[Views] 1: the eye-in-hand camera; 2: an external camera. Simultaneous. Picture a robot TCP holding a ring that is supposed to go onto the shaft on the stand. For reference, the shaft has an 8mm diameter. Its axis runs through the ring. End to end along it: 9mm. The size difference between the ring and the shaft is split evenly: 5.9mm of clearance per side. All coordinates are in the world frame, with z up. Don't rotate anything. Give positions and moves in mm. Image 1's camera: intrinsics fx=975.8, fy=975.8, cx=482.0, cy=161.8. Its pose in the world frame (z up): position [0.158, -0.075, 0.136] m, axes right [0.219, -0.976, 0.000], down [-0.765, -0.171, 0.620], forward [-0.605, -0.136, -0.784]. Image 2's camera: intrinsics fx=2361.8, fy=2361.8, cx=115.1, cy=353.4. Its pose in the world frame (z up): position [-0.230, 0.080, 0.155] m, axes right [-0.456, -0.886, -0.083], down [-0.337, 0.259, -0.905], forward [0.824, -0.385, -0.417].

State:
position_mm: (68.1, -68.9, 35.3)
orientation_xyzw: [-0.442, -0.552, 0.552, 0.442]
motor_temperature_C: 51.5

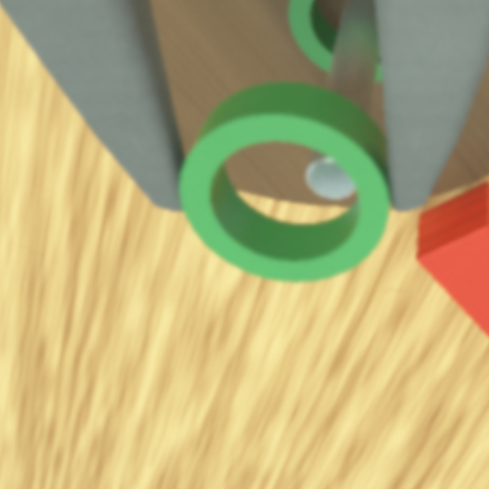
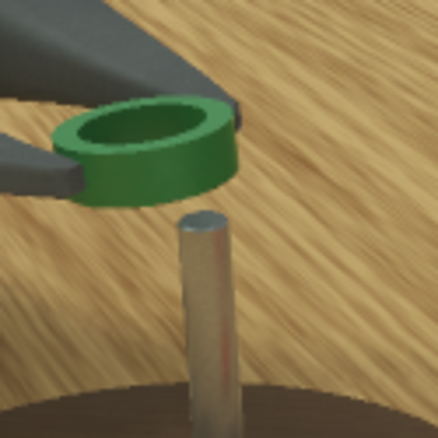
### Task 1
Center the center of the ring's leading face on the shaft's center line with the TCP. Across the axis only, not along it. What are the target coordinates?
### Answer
(61.7, -74.1, 35.3)
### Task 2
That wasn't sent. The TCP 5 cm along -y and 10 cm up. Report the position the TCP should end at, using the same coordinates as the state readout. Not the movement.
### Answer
(68.1, -118.9, 135.3)
